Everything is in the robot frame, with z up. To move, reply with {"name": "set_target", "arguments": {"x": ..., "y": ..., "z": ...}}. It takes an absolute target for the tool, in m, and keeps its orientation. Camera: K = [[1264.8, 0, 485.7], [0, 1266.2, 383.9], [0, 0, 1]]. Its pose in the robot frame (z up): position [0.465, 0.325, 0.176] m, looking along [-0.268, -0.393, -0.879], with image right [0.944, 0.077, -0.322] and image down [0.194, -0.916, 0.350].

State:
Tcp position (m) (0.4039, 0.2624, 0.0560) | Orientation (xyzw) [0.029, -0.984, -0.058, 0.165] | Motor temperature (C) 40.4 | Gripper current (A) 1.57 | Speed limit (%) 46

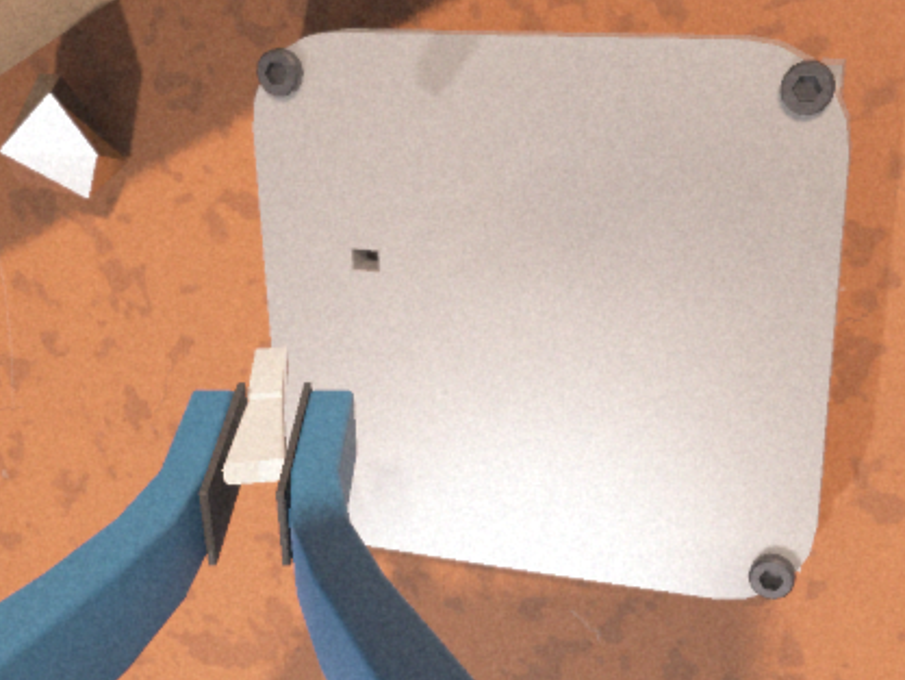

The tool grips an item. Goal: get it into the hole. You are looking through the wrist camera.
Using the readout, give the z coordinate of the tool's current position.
0.0560 m
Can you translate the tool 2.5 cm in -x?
{"name": "set_target", "arguments": {"x": 0.3789, "y": 0.2624, "z": 0.0560}}
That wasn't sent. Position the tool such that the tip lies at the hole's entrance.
{"name": "set_target", "arguments": {"x": 0.4034, "y": 0.2671, "z": 0.0264}}
